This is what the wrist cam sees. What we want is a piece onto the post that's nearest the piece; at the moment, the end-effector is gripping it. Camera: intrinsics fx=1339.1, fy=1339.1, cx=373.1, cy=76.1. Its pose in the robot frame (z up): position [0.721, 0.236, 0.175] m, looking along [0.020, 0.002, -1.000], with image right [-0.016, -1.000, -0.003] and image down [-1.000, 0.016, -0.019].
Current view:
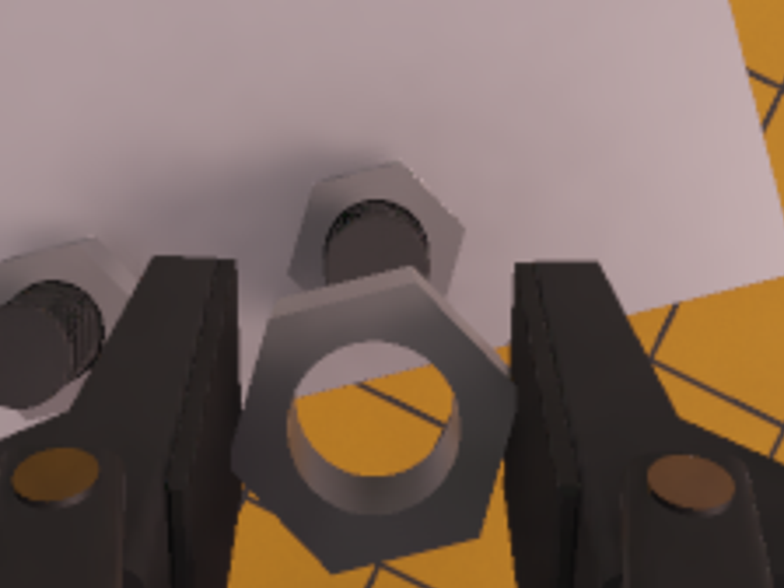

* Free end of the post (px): [376, 267]
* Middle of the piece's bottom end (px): [374, 397]
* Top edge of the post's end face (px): [376, 214]
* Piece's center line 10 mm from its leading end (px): [373, 427]
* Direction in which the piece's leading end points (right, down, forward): [0.00, 0.02, 1.00]

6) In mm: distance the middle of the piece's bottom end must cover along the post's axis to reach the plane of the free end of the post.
Can't tell exactly when looking along the axis: probably 28 to 44 mm. A side view would help.
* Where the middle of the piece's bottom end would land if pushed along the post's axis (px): [374, 320]

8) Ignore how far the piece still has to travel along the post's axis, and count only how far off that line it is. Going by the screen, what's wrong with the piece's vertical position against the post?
It's low

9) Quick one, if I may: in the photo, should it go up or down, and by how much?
Up, 6 mm

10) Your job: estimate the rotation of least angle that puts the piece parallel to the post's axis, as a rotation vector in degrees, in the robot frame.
[0, 0, 0]

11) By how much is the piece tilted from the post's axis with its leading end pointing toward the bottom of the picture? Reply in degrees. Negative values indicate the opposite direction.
0

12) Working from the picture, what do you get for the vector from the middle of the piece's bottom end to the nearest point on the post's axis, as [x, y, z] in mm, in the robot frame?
[5.8, -0.3, 0.0]

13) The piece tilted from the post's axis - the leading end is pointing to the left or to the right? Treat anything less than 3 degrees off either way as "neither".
neither

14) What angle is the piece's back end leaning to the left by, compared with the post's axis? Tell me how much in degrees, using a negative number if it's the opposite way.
0
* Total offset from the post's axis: 6 mm
